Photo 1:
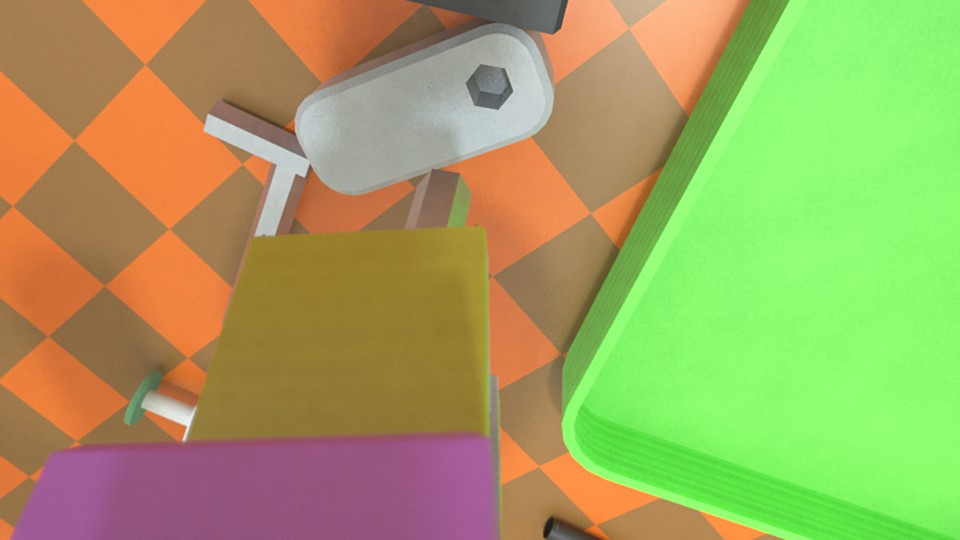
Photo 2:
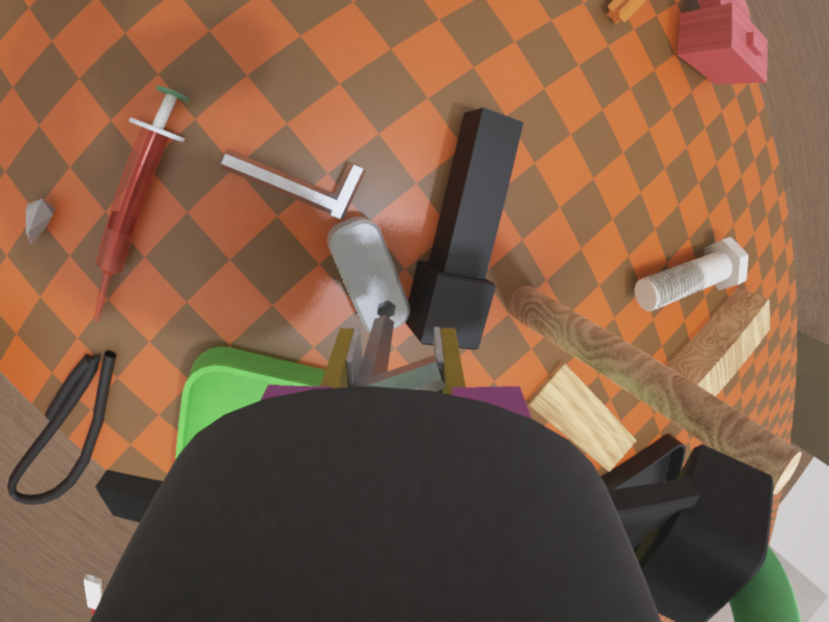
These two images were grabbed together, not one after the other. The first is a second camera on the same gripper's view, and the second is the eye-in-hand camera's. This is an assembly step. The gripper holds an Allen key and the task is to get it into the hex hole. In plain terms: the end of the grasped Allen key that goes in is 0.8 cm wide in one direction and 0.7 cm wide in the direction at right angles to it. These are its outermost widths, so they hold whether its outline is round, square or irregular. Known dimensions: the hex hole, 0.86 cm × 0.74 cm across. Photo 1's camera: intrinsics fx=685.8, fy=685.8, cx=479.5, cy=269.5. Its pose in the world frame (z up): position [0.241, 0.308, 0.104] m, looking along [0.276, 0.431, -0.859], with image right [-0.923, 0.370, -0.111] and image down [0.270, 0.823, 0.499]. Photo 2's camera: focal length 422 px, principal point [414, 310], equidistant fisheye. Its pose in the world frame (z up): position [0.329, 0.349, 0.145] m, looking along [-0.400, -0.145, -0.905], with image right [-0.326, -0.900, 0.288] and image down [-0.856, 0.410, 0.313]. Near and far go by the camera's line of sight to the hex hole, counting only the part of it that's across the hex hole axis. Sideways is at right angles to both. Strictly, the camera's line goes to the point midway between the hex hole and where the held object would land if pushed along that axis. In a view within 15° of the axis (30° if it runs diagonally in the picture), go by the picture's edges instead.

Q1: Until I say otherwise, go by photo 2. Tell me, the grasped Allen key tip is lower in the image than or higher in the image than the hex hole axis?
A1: higher

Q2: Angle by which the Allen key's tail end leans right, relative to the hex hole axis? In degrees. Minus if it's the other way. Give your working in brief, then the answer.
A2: Leading end at [383, 325]
30 mm back along its center line: [376, 360]
If it were straight, that would be at [407, 362]
The difference has a component of 30.2 px left
At about 3.49 px/mm, that's 30.2 / 3.49 = 8.7 mm
Its tail end leans asin(8.7 / 30) = 17° that way, so its leading end points right
Answer: -17

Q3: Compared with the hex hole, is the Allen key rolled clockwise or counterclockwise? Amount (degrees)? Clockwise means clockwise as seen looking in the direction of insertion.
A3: 1° counterclockwise

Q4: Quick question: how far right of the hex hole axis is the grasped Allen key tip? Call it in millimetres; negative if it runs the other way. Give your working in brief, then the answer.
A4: Leading end at [383, 325], hex hole at [386, 309]
Gap along the axis ≈ 27.2 mm
Pushed straight in, it lands at [368, 302]
Its miss has a component of 17.4 px left
Scale that way ≈ 2.41 px/mm
Offset = 17.4 / 2.41 = 7.2 mm
Answer: -7.2

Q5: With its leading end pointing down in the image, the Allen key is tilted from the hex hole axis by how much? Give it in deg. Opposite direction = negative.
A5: +2

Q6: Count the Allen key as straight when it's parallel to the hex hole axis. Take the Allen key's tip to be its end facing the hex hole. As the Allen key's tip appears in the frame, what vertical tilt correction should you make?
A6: Tip tilted up

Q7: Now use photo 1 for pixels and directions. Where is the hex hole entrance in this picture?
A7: [489, 87]

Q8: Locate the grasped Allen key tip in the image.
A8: [445, 187]

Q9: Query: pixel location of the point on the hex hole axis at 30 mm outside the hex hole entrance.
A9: [467, 146]

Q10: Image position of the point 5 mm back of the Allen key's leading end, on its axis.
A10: [439, 209]

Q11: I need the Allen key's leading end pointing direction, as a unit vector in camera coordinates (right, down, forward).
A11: [0.13, -0.73, 0.67]

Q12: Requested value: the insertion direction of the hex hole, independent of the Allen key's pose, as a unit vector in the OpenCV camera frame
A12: [0.11, -0.50, 0.86]

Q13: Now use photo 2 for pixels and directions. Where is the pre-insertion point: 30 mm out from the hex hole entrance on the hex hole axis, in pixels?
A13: [406, 336]

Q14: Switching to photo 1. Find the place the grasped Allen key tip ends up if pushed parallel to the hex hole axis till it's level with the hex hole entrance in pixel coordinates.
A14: [468, 127]
